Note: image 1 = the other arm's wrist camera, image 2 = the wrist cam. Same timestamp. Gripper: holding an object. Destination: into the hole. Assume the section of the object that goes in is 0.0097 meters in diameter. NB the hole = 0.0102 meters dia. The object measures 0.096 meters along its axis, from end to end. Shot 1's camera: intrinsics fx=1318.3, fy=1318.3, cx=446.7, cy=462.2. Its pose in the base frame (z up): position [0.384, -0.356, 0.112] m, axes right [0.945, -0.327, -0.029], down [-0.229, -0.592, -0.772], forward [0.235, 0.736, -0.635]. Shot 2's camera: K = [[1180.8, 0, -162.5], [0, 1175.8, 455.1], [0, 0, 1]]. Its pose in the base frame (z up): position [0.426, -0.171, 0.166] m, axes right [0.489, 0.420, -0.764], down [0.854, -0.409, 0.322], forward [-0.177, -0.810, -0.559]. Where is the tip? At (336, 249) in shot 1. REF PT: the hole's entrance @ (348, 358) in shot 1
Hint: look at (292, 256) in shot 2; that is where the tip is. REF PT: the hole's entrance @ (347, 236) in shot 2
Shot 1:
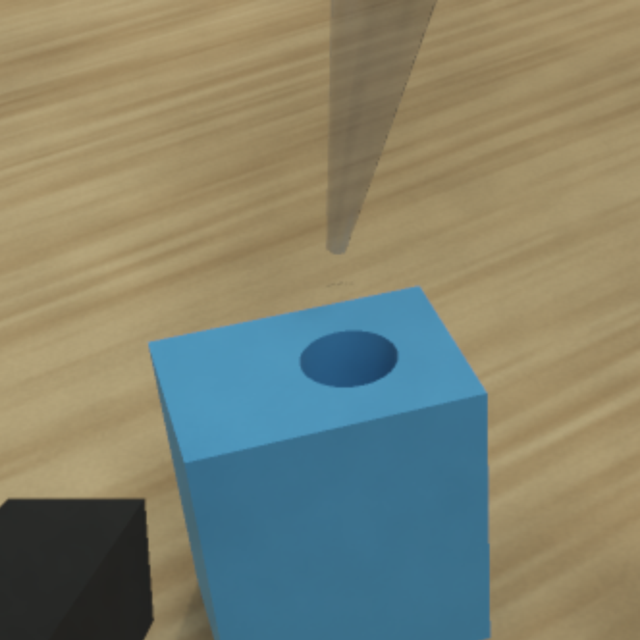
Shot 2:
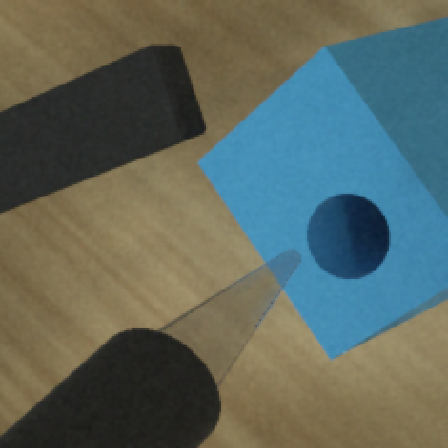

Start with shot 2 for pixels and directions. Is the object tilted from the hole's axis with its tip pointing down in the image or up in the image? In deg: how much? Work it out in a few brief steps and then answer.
Tip at (292, 256)
30 mm back along its center line: (149, 395)
If it were straight, that would be at (121, 327)
The difference has a component of 74.0 px down in the image
At about 10.33 px/mm, that's 74.0 / 10.33 = 7.2 mm
Its back end leans asin(7.2 / 30) = 14° that way, so its tip points up in the image
So: 14° up

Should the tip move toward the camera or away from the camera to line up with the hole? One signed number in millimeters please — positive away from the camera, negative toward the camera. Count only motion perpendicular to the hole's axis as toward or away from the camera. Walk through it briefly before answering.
Shot 2: tip at (292, 256), hole at (347, 236)
Shot 1: tip at (336, 249), hole at (348, 358)
Let g be the gap along the axis, d the offset away from shot 2's camera, and s the offset downward in shot 2
s ≈ -0.3 mm
In shot 2 it looks 5.8 mm out along the axis: 0.51 g + 0.86 d = 5.8
In shot 1 it looks 10.6 mm out along the axis: 0.82 g - 0.57 d = 10.6
Solving: g = 12.5 mm, d = -0.7 mm
So: 0.7
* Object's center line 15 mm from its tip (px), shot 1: (362, 105)
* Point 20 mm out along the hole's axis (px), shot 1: (332, 180)
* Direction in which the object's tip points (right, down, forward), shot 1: [-0.21, 0.76, 0.62]
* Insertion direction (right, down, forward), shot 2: [0.76, -0.32, 0.56]
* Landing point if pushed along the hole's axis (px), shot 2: (351, 232)
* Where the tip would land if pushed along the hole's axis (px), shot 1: (346, 354)
